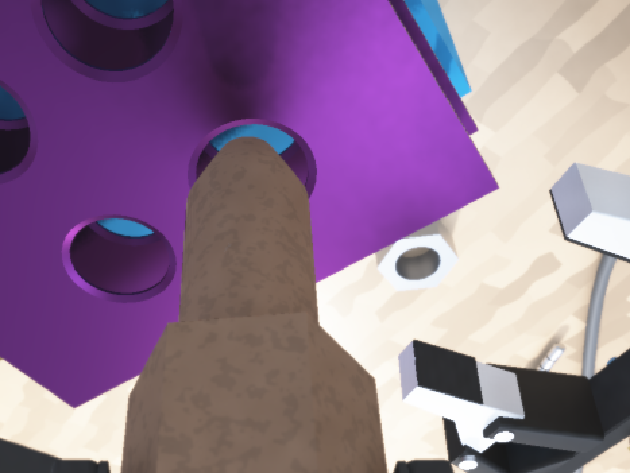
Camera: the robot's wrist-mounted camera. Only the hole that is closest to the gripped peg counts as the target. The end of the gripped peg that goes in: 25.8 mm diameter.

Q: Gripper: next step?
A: Tilt the gripped peg's back end 4 degrees toward the camera, pivoting on its tip. Shift the gripped peg 0.0012 m right and 0.0108 m away from the camera. Then slide it straight in.

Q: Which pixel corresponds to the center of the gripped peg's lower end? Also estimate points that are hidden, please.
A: (246, 162)

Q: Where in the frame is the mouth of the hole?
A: (251, 177)

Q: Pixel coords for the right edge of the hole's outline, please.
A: (308, 176)

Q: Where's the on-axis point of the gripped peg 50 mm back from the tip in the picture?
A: (248, 335)

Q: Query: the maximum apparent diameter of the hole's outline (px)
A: 112 px

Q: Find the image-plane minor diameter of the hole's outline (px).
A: 95 px

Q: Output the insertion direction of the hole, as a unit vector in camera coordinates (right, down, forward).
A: [0.05, -0.75, 0.65]

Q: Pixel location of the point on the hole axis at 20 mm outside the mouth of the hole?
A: (251, 229)

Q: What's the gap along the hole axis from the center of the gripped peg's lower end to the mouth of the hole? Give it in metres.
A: 0.0102 m

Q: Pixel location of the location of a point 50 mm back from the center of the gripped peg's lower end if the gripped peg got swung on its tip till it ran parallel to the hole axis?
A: (245, 322)

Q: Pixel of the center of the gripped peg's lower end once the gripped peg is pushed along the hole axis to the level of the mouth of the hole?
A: (247, 137)
